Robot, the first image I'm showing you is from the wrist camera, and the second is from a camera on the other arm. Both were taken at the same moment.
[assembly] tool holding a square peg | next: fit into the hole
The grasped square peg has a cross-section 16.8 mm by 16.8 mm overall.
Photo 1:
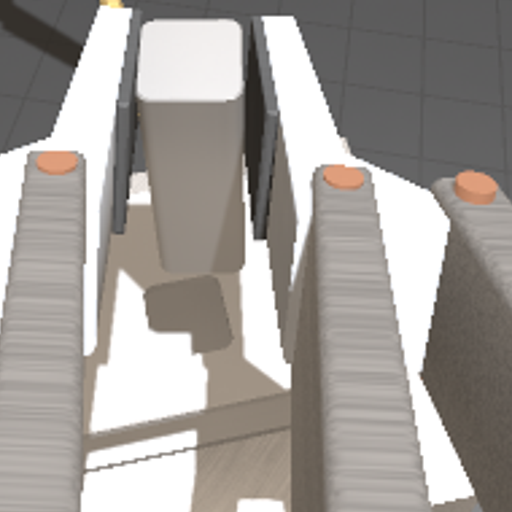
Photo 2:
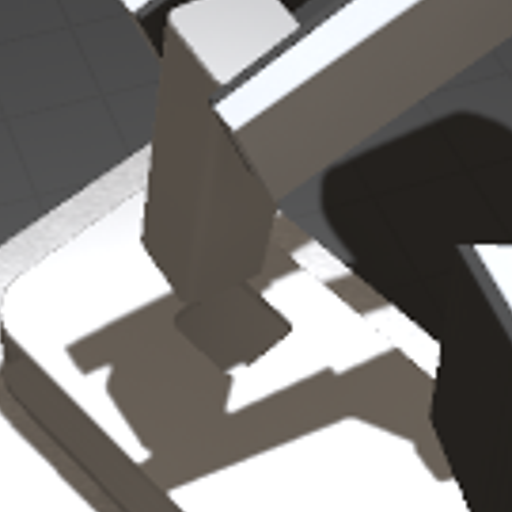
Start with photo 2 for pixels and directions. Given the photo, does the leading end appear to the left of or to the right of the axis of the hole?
left
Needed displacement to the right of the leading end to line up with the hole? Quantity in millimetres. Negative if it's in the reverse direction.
+7.3
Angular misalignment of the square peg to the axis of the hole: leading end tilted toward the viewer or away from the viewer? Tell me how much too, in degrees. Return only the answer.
1° away
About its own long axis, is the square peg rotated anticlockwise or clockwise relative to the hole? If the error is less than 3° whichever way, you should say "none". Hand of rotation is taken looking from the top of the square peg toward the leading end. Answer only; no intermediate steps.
clockwise
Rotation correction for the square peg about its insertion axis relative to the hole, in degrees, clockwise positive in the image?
-13
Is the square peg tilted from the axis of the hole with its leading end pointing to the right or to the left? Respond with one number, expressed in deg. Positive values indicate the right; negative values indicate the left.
-2
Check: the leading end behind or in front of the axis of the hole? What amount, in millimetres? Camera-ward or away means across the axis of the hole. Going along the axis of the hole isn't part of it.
1.5 mm in front
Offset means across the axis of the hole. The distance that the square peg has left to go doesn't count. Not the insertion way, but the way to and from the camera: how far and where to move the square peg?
1.5 mm farther from the camera
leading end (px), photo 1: [202, 235]
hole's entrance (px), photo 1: [187, 316]
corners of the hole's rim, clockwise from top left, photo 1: [141, 287], [217, 272], [235, 346], [154, 363]
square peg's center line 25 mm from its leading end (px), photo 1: [197, 165]
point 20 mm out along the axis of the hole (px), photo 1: [185, 270]
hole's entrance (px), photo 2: [232, 324]
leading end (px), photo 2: [201, 254]
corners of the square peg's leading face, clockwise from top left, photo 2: [135, 236], [216, 201], [268, 271], [185, 309]
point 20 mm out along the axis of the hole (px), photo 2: [242, 260]
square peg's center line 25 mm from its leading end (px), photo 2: [217, 164]
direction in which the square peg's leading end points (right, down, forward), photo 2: [-0.05, 0.60, 0.80]
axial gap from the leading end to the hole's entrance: 22.0 mm
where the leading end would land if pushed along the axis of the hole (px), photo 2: [192, 324]
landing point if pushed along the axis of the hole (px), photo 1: [203, 288]
